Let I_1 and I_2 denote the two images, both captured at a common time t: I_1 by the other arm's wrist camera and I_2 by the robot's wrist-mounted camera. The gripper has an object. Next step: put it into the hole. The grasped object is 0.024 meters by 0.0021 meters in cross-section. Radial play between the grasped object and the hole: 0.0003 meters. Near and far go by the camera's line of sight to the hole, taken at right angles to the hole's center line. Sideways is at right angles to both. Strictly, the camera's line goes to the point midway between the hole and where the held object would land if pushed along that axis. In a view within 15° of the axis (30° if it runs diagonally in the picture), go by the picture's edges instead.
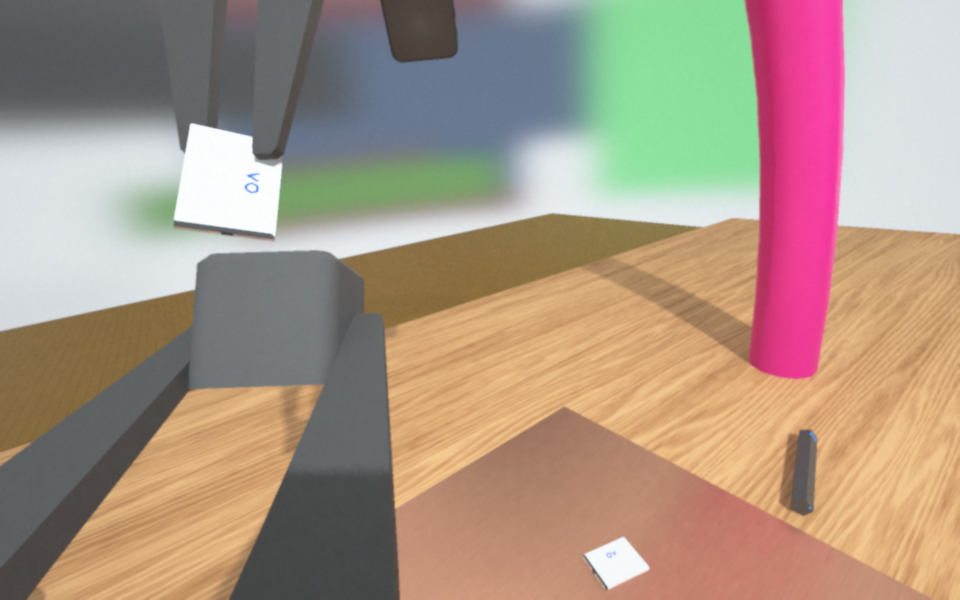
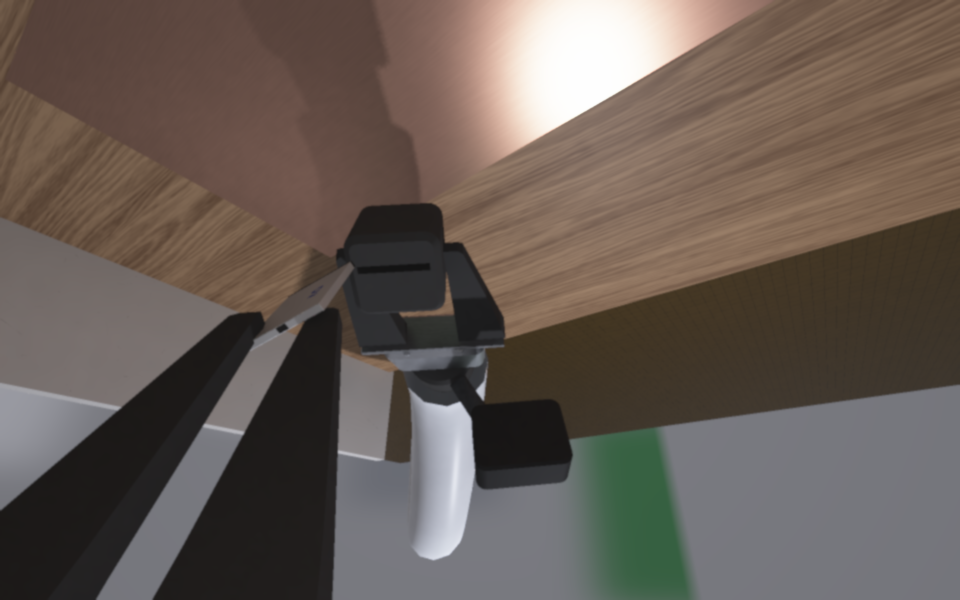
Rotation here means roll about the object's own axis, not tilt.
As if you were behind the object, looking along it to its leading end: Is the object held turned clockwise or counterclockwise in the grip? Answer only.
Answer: counterclockwise
